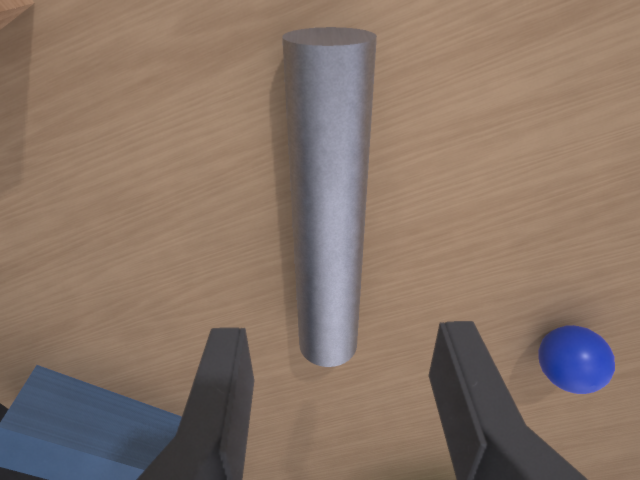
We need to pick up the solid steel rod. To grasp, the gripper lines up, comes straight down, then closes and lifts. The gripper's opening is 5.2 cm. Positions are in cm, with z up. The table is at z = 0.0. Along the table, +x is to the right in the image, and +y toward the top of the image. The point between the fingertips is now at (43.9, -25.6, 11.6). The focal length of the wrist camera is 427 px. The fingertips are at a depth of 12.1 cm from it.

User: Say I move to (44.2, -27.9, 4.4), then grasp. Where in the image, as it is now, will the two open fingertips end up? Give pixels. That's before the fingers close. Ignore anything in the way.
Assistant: (279, 258) and (394, 255)

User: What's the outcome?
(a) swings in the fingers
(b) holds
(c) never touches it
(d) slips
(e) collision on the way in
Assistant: c

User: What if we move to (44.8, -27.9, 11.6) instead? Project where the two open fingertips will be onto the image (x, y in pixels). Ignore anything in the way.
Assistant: (285, 402) and (450, 397)

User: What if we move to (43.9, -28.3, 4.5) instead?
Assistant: (273, 267) and (387, 264)

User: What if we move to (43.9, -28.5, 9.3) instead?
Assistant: (264, 355) and (406, 351)

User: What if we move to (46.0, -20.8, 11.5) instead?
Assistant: (327, 205) and (562, 199)
